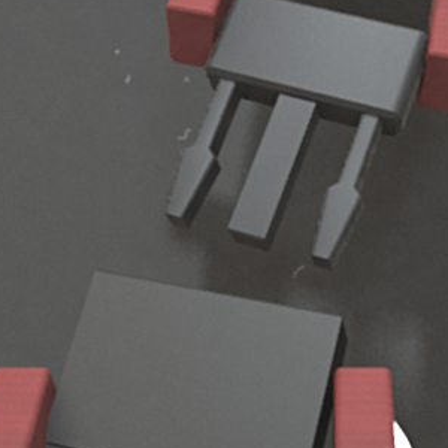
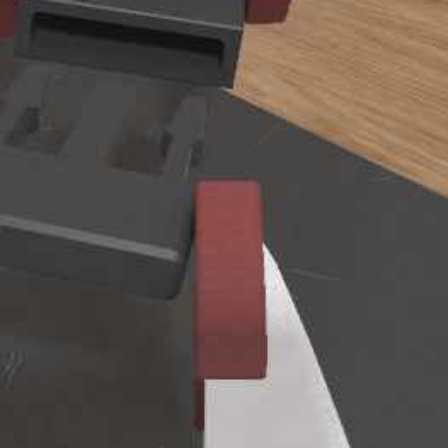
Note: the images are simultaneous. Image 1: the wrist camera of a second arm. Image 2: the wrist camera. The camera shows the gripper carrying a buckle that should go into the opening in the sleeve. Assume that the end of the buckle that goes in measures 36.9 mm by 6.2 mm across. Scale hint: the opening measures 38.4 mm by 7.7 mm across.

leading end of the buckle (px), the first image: (248, 241)
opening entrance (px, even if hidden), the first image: (224, 303)
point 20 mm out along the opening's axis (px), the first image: (251, 203)
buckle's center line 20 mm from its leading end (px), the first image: (283, 149)
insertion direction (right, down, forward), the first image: [-0.23, 0.94, -0.27]
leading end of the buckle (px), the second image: (116, 95)
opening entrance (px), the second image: (127, 43)
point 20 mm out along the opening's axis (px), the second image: (115, 91)
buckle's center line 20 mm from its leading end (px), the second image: (91, 149)
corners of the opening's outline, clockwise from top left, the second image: (32, 10), (226, 40), (220, 74), (29, 45)
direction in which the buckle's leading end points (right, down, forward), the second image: [0.14, -0.45, 0.88]
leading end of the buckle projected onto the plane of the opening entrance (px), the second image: (124, 61)
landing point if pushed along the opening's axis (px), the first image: (229, 311)

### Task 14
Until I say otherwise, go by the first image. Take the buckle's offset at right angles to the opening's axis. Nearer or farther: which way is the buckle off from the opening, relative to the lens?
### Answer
Farther

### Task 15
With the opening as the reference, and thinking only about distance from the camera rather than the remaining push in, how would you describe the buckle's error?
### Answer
Further from the camera than the target

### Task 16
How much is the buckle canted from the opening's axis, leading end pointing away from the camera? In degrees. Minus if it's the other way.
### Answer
2

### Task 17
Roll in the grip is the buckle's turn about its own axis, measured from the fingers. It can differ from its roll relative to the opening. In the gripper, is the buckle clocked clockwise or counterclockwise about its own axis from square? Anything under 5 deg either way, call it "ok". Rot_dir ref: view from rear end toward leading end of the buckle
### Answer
clockwise

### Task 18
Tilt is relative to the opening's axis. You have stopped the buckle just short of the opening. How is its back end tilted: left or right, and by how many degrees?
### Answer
Right, 6°

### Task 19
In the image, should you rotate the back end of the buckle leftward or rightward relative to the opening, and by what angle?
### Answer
Leftward, 6°

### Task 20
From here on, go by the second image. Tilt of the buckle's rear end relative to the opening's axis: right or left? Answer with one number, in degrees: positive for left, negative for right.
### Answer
6

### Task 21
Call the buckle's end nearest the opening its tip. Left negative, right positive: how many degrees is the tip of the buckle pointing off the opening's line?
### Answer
6°
